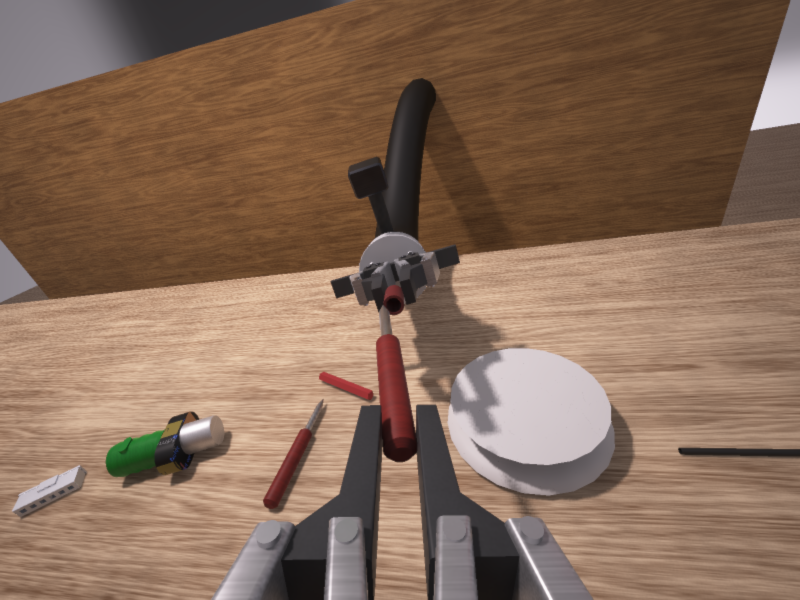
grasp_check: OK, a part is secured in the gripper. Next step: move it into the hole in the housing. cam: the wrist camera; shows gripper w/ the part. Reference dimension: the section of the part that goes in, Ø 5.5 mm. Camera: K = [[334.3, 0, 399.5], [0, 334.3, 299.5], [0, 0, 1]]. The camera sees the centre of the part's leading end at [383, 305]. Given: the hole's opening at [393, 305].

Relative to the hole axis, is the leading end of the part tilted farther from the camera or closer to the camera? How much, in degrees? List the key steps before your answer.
Leading end at [383, 305]
50 mm back along its center line: [390, 364]
If it were straight, that would be at [377, 341]
The difference has a component of 23.8 px farther from the camera
At about 2.29 px/mm, that's 23.8 / 2.29 = 10.4 mm
Its rear end leans asin(10.4 / 50) = 12° that way, so its leading end points closer to the camera
Final answer: closer, 12°
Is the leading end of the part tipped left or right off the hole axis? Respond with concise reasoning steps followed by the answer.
Leading end at [383, 305]
50 mm back along its center line: [390, 364]
If it were straight, that would be at [377, 341]
The difference has a component of 14.6 px right
At about 2.48 px/mm, that's 14.6 / 2.48 = 5.9 mm
Its rear end leans asin(5.9 / 50) = 7° that way, so its leading end points left
Final answer: left
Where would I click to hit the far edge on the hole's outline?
[393, 312]
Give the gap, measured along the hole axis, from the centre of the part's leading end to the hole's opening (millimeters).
8.7 mm
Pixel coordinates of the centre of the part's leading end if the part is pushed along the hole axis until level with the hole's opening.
[383, 301]
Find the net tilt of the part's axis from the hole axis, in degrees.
14°
